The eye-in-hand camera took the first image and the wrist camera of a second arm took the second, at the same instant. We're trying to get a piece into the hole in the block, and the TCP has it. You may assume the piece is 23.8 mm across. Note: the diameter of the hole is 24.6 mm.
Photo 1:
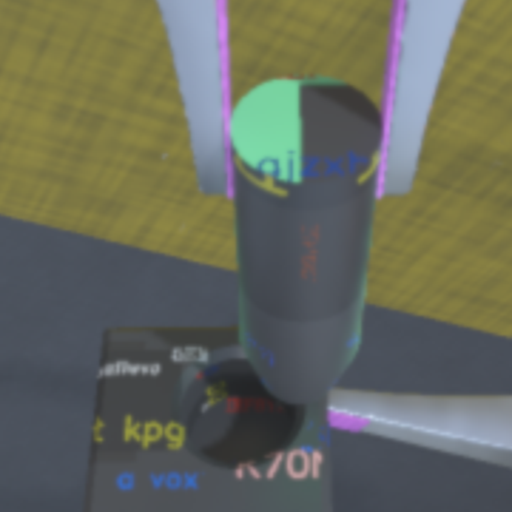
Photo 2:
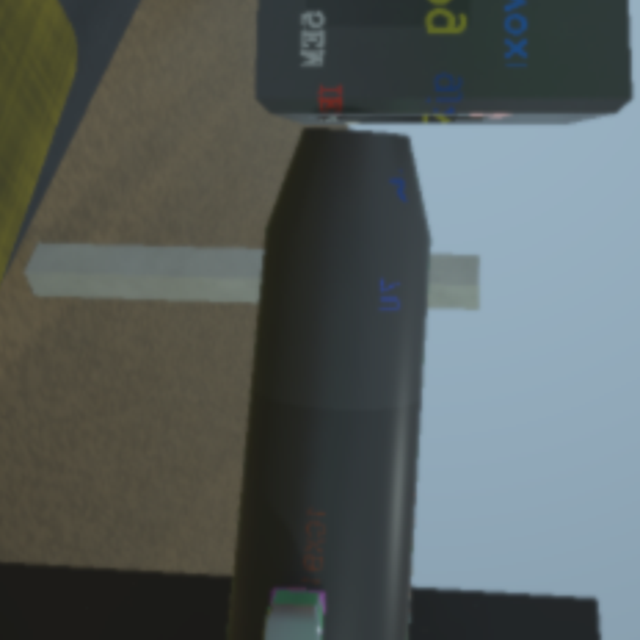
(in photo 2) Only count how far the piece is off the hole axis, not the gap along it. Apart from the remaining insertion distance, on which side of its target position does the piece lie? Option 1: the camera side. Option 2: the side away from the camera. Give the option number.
1
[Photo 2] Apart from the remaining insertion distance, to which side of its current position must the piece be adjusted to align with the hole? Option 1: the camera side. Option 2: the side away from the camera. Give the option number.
2
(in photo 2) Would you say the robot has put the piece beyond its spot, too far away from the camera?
No
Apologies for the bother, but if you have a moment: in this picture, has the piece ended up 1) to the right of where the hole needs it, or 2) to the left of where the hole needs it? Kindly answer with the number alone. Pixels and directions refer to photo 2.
2
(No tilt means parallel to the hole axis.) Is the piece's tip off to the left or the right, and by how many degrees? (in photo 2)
The right, 3.8°
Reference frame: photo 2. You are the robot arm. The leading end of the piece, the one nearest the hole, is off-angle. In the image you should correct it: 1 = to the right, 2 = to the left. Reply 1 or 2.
2
